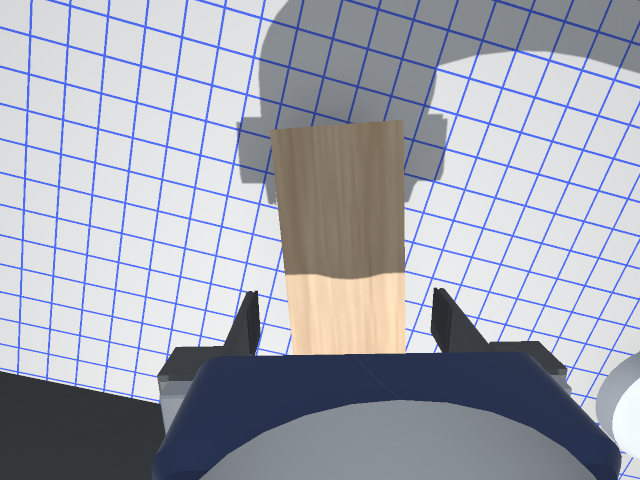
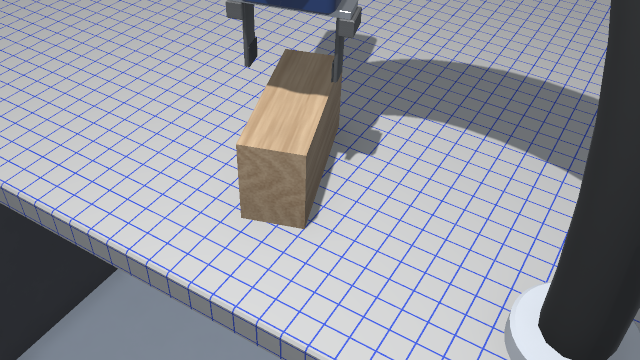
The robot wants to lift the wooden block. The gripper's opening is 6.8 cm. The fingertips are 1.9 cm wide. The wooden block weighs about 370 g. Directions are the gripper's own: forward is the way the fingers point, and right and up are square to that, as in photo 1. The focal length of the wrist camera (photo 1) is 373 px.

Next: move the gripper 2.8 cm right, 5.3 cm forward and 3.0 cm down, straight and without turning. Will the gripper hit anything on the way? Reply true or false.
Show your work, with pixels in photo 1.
Path of the gripper's tip: (345, 311) to (389, 314)
Height above the table: 10.2 cm to 4.9 cm
After 3.1 cm, a finger hits the wooden block at (295, 332).
Answer: true
